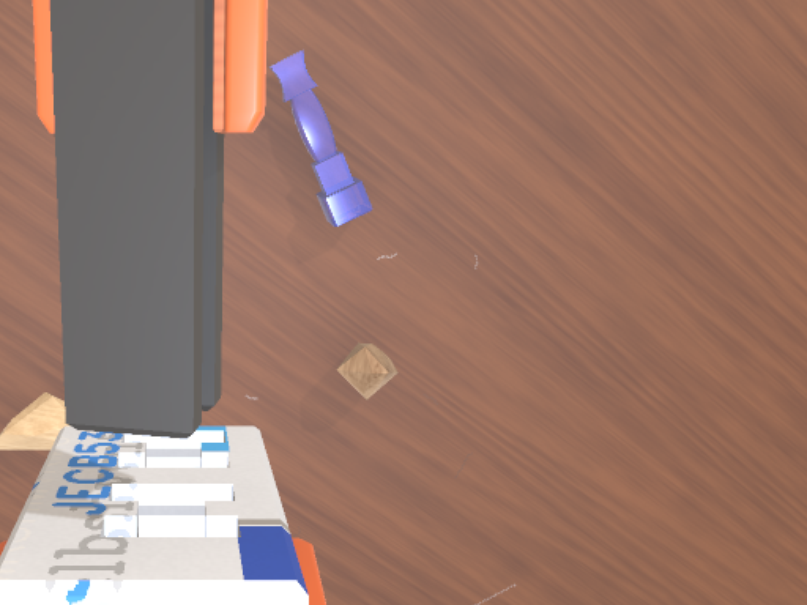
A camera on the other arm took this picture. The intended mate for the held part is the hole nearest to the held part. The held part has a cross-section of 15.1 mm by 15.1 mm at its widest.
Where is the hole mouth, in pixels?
[171, 508]
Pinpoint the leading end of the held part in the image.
[147, 417]
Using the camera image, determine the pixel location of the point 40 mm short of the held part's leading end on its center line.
[143, 69]
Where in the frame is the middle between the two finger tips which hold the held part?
[150, 133]
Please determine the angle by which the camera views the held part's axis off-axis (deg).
73°
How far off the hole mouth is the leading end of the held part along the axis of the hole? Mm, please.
14 mm
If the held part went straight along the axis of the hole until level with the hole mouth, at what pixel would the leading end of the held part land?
[148, 525]
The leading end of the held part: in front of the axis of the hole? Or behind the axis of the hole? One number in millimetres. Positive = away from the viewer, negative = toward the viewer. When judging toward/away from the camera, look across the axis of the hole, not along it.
-5
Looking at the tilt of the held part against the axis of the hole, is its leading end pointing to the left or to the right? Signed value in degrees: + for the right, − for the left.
0
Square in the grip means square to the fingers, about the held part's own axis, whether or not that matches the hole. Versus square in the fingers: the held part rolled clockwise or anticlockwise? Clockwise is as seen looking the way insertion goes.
Clockwise
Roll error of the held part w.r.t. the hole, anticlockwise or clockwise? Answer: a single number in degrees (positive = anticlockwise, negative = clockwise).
-14
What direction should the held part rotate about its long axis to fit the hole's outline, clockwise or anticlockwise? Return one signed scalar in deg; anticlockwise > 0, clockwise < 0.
+14
